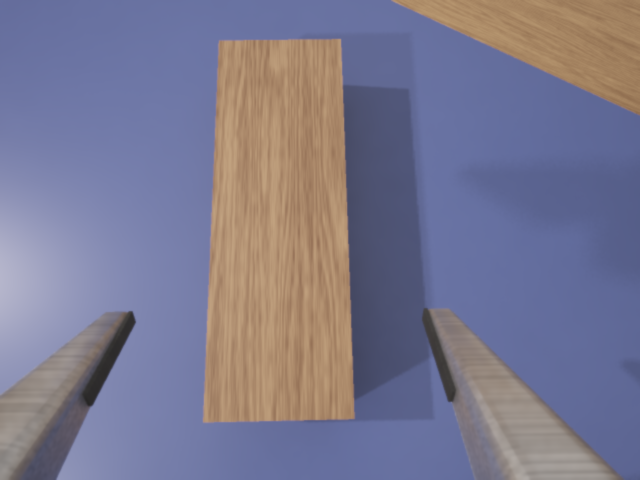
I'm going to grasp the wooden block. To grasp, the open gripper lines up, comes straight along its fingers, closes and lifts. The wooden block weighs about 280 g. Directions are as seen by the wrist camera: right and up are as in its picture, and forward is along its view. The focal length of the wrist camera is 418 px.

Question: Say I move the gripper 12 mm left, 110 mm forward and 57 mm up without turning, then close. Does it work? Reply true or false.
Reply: true

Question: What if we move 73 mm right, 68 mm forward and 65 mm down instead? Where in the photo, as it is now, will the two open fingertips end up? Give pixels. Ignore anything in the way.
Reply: [375, 438] and [553, 436]

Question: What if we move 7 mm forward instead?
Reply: [145, 311] and [416, 309]
